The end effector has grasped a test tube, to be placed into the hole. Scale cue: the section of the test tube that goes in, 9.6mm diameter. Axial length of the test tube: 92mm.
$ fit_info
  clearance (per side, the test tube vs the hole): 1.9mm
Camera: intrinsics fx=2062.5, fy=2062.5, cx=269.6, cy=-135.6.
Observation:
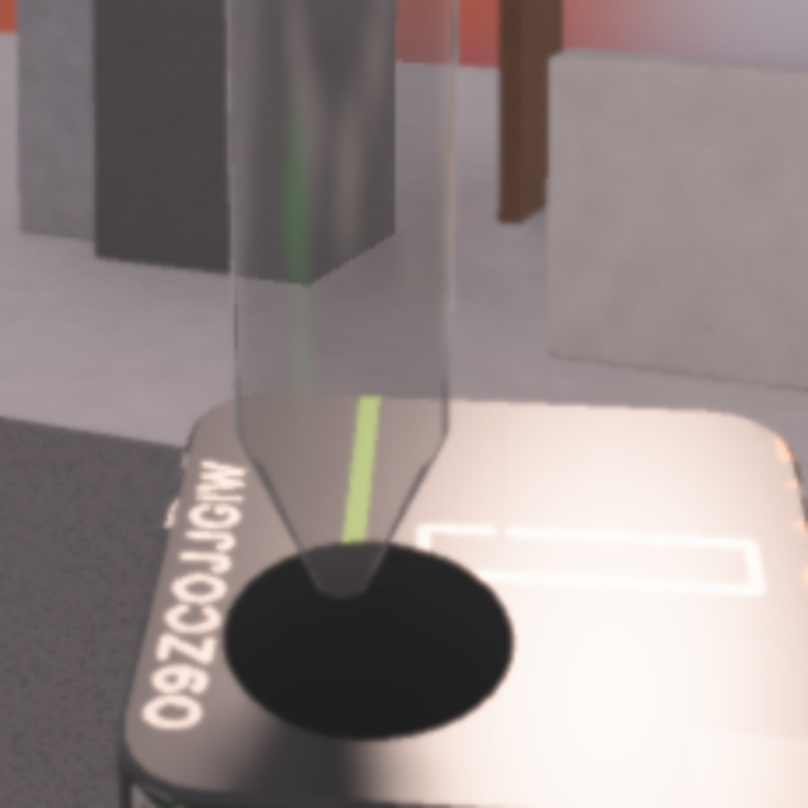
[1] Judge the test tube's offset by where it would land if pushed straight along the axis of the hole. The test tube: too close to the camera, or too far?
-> Too far
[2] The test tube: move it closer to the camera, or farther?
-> Closer
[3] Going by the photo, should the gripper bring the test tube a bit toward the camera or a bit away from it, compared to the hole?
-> A bit toward the camera, 1.0 mm.
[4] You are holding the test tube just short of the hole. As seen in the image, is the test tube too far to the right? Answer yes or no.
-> No
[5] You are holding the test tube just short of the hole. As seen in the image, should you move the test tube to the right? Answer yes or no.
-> Yes
